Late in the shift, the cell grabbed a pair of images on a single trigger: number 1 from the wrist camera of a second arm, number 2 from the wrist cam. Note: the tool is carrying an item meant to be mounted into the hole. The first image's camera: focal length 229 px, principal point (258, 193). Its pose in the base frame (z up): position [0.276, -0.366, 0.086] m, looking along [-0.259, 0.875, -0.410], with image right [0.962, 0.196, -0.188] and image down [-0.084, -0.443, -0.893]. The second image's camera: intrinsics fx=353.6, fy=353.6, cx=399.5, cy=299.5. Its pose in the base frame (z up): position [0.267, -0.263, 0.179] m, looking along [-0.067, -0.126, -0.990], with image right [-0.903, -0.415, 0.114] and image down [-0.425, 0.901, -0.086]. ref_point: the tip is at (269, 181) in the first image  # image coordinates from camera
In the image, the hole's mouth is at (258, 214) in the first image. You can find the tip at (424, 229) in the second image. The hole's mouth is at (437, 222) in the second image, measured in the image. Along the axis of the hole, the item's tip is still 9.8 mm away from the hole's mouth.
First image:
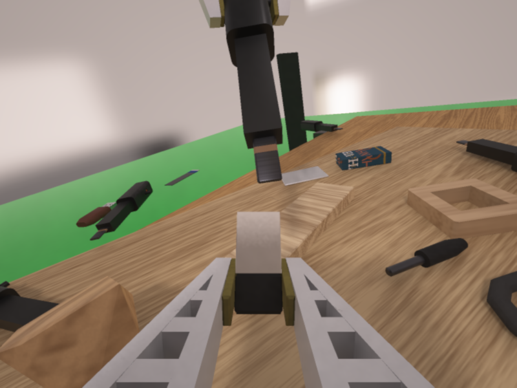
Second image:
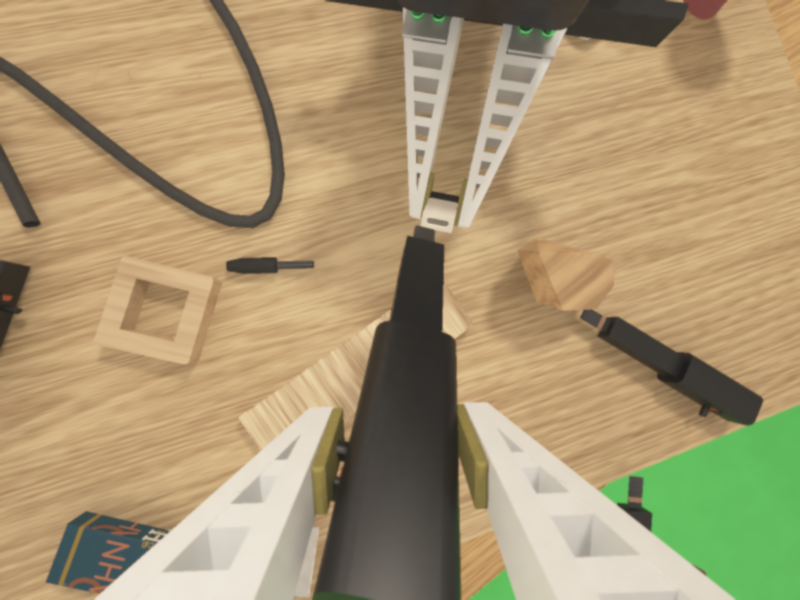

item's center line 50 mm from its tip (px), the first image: (253, 60)
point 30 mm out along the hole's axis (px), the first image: (258, 124)
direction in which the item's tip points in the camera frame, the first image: [0.11, 0.92, -0.37]
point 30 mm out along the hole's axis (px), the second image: (425, 261)
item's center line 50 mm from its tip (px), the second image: (413, 328)
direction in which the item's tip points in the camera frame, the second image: [0.11, -0.63, 0.77]
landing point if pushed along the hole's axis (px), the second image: (428, 218)
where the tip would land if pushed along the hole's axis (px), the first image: (270, 213)
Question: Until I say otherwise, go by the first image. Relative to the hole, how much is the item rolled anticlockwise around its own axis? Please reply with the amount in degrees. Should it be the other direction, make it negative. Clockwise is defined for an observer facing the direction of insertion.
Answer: -6
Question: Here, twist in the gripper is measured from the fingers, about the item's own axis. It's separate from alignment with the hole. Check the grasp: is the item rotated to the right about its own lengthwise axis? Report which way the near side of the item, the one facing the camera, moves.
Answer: no
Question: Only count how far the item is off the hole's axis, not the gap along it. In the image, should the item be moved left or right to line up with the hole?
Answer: Left
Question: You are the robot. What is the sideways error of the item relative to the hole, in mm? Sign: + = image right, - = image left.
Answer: +3.4 mm
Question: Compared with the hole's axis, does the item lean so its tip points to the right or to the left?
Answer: right
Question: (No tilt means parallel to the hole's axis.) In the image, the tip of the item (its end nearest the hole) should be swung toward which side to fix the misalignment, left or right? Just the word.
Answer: left
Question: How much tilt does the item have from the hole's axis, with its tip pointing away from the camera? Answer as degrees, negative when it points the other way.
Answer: -3
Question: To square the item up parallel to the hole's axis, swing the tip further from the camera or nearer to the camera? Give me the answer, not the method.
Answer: further
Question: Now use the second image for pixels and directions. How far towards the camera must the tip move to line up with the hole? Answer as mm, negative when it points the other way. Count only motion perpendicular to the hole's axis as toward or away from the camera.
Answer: -0.5
